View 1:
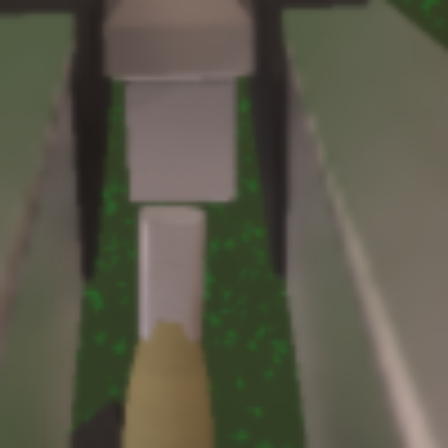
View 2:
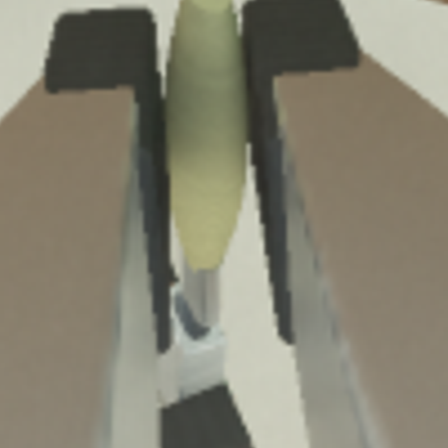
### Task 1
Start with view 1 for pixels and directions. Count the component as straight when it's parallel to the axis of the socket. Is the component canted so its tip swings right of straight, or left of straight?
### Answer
Right
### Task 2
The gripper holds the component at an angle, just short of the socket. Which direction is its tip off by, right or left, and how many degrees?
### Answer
Right, 2 degrees
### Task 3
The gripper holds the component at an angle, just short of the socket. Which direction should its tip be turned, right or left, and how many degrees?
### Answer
Left, 2 degrees
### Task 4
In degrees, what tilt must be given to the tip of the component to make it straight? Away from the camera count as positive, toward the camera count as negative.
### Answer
-3°
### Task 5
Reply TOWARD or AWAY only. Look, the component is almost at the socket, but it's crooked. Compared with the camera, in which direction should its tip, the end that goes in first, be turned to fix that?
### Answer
TOWARD
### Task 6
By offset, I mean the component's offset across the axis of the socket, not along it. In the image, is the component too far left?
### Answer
Yes
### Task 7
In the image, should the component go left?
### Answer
No
